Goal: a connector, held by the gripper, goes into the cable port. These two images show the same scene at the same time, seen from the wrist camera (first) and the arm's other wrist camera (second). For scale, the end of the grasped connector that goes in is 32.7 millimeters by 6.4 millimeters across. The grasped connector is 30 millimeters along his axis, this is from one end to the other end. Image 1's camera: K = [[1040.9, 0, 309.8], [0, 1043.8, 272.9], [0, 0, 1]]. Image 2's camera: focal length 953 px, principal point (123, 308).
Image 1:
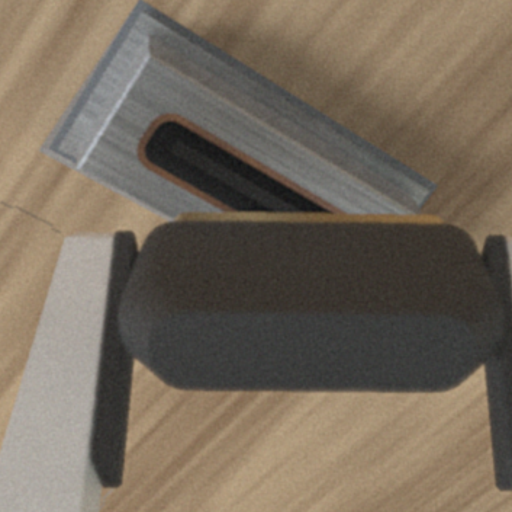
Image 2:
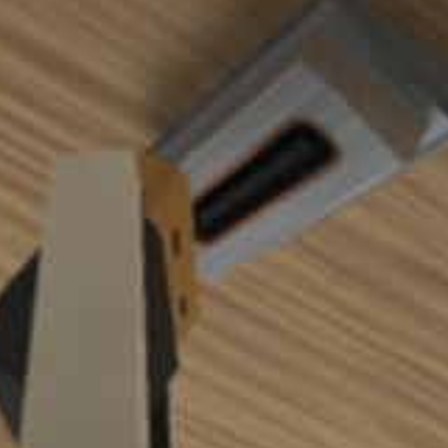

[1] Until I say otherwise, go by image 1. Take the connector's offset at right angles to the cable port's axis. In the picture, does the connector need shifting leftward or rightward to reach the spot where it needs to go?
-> It needs shifting leftward.

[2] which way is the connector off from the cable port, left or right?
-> right

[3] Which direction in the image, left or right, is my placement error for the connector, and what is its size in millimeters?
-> Right, 4.8 mm

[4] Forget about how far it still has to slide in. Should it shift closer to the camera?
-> No

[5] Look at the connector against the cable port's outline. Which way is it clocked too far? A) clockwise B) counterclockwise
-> B

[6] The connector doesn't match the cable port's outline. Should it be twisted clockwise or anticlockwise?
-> clockwise

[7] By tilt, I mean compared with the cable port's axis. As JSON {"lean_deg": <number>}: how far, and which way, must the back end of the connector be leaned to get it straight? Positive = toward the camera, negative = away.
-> {"lean_deg": -8}

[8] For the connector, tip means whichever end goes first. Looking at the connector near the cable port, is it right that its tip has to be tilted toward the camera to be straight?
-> Yes

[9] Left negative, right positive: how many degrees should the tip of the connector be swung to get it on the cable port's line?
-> -6°
